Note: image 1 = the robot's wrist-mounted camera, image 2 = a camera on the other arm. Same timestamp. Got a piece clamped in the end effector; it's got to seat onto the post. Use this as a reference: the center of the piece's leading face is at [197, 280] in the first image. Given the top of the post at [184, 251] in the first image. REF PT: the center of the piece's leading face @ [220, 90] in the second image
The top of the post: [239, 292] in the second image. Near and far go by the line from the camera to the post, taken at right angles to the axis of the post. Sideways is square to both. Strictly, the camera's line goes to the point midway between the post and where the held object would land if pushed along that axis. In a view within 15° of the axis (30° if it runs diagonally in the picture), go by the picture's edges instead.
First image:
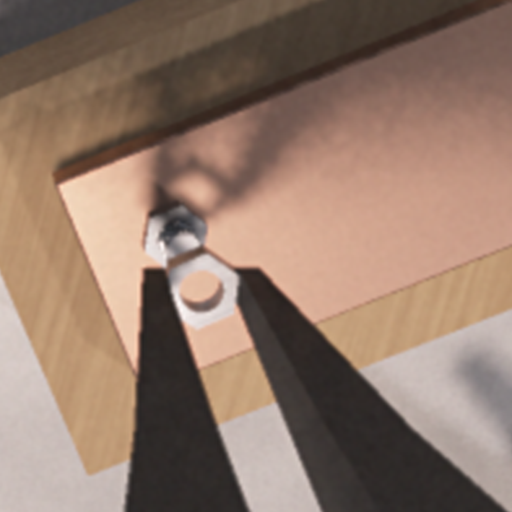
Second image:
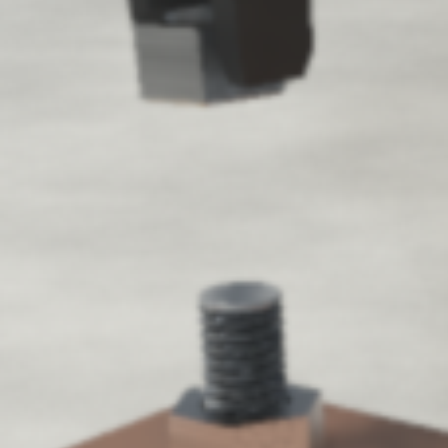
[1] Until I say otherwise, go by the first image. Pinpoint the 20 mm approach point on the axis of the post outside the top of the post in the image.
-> [205, 289]
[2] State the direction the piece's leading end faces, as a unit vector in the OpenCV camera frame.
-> [0.00, -0.23, 0.97]
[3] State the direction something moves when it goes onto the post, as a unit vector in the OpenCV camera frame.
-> [-0.04, -0.20, 0.98]
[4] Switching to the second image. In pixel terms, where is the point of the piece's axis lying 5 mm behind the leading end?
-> [212, 14]
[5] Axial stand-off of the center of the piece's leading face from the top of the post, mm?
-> 14.0 mm
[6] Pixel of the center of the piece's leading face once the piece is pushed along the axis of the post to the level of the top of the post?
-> [231, 293]
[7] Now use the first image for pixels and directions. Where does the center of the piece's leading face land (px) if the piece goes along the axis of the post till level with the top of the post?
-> [182, 255]
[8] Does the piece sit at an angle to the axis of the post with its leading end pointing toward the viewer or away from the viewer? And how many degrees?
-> 0°
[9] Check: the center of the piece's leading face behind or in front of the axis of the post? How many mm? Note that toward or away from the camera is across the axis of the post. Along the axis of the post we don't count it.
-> 0.4 mm behind
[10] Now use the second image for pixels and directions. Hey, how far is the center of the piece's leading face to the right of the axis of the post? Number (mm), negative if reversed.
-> -0.6
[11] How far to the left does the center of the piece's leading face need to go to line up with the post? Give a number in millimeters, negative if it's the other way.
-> -0.6
